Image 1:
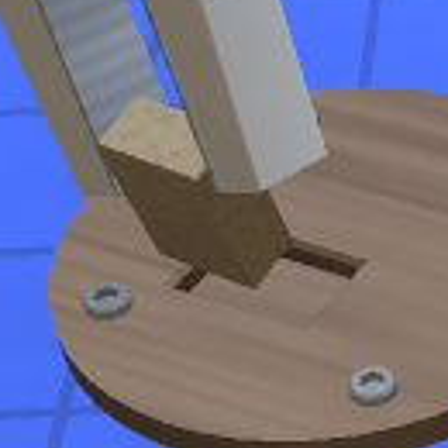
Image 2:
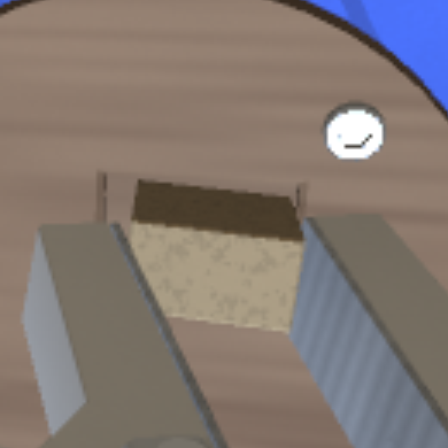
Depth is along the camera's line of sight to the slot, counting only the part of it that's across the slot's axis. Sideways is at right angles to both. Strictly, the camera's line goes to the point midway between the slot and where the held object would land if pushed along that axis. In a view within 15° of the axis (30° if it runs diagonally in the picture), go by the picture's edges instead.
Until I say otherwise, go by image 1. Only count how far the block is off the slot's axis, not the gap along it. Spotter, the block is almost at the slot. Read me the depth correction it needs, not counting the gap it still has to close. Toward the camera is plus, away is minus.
-3.0 mm
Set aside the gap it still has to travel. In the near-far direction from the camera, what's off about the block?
It's too near the camera.
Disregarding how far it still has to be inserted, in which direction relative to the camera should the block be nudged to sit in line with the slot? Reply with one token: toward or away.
away
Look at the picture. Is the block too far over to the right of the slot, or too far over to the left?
left
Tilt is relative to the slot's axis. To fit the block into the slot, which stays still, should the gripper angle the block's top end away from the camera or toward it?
Angle the top end 9 degrees away from the camera.
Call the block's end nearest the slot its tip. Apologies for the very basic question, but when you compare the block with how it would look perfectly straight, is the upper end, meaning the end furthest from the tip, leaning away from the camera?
No
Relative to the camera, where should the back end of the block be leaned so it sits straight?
Away from the camera
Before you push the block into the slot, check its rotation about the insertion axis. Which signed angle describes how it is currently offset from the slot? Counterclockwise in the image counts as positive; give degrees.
-4°
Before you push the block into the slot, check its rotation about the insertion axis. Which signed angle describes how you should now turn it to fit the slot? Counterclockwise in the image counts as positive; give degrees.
+4°
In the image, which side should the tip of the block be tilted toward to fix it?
Left
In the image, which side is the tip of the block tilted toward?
Right
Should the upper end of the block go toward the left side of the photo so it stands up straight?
No
